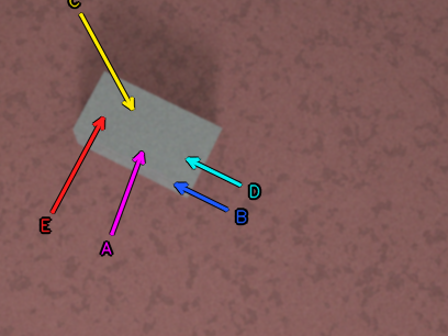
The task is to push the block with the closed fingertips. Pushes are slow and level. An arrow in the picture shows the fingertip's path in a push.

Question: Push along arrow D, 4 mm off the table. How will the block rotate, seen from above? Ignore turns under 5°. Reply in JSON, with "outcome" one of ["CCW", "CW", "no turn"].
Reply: {"outcome": "no turn"}
